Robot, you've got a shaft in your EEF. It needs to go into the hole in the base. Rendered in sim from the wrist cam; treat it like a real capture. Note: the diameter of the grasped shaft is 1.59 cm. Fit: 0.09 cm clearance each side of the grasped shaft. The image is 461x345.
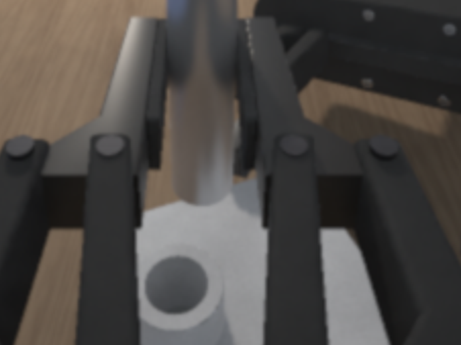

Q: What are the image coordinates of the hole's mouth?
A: [176, 283]
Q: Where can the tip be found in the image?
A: [201, 185]
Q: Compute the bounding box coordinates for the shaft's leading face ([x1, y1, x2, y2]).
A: [177, 166, 226, 205]
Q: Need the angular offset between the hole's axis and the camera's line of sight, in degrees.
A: 37°
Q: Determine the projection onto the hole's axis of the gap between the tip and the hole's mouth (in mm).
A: 31 mm
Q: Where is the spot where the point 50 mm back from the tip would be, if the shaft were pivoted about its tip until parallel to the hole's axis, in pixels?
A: [197, 19]
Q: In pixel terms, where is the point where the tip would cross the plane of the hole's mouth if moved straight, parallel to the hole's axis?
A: [204, 269]
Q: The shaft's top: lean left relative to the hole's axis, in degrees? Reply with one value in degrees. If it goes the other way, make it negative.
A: -1
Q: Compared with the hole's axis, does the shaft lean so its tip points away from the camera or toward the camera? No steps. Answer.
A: away
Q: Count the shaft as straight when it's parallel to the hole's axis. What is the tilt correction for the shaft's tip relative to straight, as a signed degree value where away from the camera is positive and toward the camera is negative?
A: -2°
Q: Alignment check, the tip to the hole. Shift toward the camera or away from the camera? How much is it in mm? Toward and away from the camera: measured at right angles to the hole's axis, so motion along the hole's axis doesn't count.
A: toward, 4 mm
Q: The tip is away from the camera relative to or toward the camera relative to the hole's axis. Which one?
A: away
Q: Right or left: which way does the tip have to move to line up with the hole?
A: left
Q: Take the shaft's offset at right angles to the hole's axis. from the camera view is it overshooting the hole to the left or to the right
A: to the right
